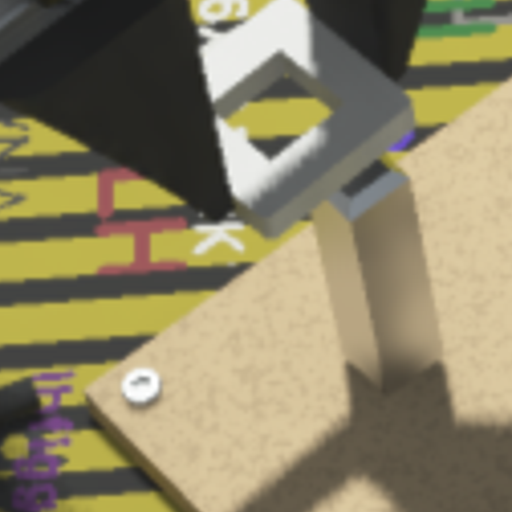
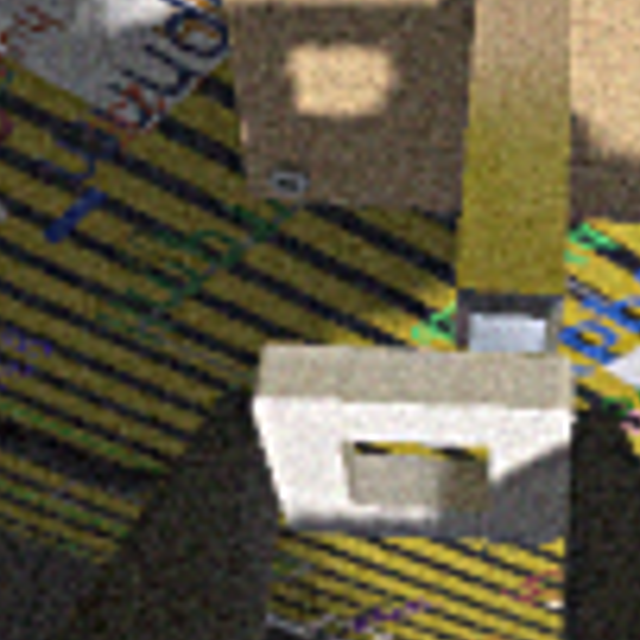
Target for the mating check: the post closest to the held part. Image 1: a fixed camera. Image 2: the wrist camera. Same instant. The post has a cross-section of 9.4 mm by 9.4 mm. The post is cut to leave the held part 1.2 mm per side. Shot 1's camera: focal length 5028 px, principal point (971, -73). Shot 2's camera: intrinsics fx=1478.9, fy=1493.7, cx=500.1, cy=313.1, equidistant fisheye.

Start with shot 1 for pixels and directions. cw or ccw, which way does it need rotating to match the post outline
cw
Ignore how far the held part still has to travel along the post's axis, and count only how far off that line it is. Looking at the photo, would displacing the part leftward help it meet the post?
No
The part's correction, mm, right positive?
7.6 mm
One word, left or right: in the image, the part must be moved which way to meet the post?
right
